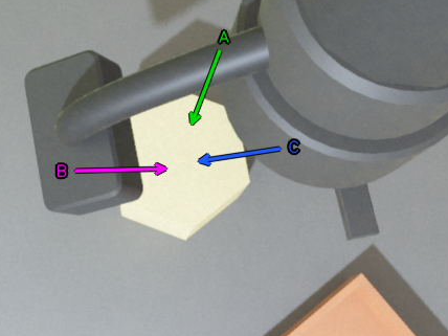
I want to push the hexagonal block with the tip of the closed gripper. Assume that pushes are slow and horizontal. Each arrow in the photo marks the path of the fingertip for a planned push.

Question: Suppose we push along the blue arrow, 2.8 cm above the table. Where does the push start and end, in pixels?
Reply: From [279, 148] to [200, 160]

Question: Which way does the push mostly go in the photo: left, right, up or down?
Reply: left

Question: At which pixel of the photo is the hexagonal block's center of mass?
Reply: [176, 165]

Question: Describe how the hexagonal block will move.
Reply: It slides along with almost no turn.
